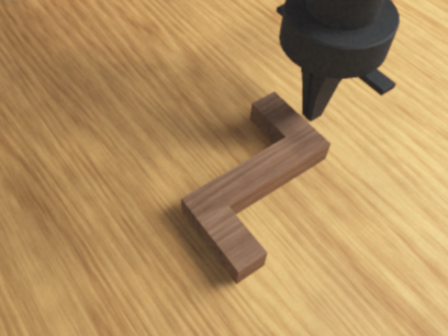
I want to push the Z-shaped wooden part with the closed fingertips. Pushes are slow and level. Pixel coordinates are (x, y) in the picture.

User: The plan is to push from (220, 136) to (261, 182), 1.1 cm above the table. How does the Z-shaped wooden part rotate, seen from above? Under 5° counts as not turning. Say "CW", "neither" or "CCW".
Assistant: neither
